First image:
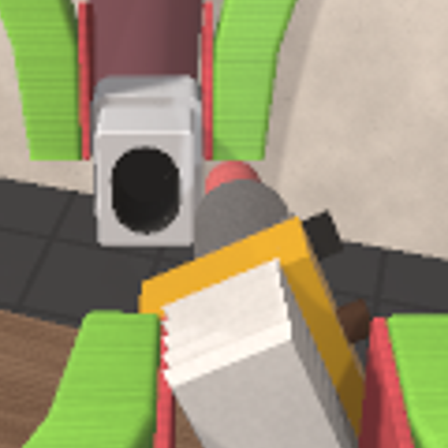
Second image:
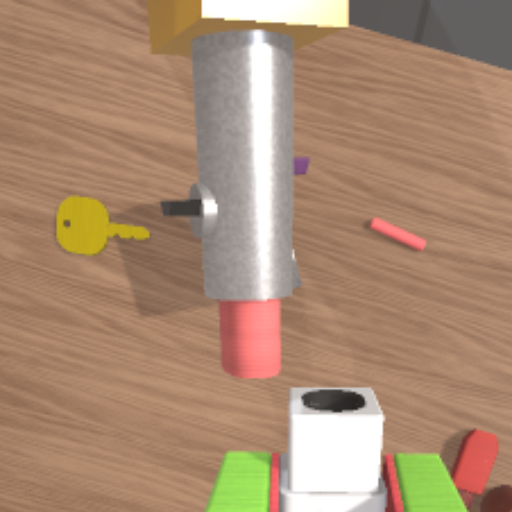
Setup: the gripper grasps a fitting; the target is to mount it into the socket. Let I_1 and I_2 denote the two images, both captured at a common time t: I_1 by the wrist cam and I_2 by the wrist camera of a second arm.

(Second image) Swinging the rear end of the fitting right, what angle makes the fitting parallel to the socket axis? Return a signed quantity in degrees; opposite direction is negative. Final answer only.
1

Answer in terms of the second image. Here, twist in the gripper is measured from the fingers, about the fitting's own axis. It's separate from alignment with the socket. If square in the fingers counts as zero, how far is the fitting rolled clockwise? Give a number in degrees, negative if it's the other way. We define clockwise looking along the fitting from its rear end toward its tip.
-25

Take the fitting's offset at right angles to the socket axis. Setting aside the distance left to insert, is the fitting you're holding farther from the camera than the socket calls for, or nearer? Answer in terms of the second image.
Nearer

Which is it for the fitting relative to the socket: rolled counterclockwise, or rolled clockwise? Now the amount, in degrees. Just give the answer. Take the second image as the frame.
Counterclockwise, 25°

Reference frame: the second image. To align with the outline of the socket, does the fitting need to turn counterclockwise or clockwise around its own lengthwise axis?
Clockwise

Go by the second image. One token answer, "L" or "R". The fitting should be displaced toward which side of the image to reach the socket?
R

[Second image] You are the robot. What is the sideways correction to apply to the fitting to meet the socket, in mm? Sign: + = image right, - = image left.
+14 mm
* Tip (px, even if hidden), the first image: (237,196)
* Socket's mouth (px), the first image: (145,191)
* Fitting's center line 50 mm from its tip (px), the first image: (263,360)
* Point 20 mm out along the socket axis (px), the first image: (142,244)
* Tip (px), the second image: (250,370)
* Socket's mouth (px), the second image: (333,400)
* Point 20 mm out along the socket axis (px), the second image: (339,272)
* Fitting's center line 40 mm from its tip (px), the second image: (243,77)
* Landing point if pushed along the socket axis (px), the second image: (251,401)
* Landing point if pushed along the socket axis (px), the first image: (236,183)

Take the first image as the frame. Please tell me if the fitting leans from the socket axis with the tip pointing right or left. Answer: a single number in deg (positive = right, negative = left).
-1

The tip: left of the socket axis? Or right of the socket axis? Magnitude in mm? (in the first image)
Right, 14 mm

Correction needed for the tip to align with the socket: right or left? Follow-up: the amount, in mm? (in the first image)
Left, 14 mm
